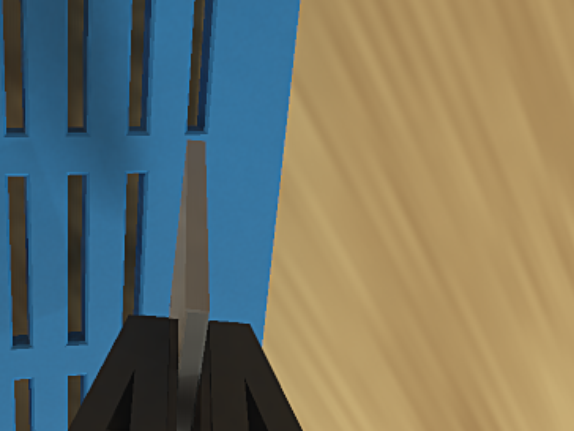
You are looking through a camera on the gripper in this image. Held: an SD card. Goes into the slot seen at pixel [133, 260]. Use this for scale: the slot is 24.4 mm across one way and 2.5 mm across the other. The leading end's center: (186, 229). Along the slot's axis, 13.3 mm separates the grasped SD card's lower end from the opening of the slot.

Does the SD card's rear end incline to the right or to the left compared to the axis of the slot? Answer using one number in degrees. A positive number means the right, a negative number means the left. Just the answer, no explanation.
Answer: -15

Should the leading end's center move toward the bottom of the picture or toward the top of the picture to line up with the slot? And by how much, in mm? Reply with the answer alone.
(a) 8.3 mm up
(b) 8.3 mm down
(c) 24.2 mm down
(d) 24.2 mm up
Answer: b

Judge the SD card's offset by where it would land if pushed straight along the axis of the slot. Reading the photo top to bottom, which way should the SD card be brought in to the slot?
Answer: Toward the bottom

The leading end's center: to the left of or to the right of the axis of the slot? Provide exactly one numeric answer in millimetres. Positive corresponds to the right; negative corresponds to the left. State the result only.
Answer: 3.6

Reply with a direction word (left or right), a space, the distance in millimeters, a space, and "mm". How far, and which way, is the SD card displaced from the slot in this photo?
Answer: right 3.6 mm

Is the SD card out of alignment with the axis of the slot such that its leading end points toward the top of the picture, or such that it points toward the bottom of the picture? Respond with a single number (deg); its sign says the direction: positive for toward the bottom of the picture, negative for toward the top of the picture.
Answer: -15

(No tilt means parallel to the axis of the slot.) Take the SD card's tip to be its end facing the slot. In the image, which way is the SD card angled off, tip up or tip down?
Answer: Tip up
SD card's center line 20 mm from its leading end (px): (184, 332)
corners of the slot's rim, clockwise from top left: (127, 174), (145, 173), (138, 338), (122, 339)
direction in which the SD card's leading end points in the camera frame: [0.07, -0.65, 0.76]
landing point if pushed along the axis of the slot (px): (159, 200)
